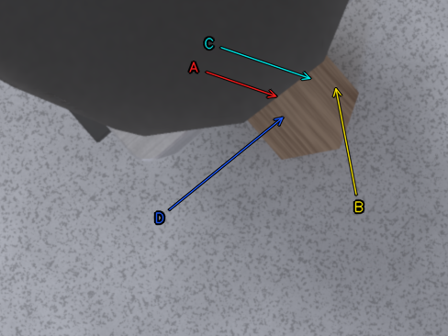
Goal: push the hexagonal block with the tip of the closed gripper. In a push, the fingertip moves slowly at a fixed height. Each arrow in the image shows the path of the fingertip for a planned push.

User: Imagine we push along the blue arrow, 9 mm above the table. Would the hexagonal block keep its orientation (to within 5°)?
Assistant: Yes
